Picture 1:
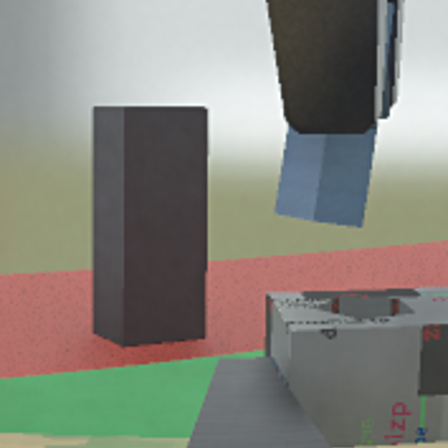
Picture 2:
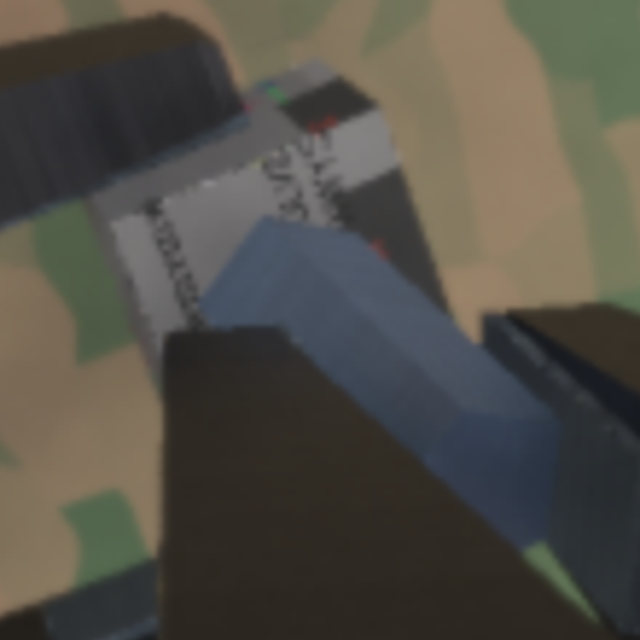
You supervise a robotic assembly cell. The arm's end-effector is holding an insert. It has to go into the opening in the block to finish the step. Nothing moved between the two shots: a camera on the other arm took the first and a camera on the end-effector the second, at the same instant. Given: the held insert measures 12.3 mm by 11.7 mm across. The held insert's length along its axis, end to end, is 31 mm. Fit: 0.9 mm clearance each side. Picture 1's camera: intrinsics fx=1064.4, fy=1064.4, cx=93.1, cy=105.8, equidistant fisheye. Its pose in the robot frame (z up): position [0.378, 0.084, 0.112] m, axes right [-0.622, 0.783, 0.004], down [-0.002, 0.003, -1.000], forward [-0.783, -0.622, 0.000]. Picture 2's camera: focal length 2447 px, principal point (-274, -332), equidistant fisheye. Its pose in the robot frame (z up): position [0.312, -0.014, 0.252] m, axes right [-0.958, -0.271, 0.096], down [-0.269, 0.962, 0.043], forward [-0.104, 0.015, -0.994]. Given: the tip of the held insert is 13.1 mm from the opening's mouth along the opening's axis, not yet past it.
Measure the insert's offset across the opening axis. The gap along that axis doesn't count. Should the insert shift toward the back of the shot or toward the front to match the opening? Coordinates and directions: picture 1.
Toward the back
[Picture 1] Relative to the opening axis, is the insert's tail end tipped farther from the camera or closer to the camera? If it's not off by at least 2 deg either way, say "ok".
Farther
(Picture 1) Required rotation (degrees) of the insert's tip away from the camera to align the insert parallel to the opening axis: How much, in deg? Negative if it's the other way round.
7
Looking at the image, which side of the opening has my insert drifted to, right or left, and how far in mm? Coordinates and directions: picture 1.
Left, 6.9 mm
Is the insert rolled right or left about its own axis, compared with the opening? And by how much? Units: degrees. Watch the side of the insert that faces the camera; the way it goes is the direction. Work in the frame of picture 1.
Left, 3 deg
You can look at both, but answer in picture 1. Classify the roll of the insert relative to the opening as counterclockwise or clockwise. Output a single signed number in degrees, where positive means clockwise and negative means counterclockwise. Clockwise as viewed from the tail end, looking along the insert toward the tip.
3
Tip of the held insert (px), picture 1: (320, 220)
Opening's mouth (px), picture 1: (366, 307)
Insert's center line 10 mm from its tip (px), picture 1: (331, 148)
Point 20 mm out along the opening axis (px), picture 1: (370, 167)
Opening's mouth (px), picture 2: (302, 314)
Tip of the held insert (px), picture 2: (283, 292)
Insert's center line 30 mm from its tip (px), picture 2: (478, 492)
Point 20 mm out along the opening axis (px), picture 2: (381, 404)
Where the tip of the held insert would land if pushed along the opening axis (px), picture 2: (237, 239)
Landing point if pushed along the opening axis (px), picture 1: (317, 313)
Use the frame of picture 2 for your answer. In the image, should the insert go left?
No
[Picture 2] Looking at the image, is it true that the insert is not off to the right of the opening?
Yes
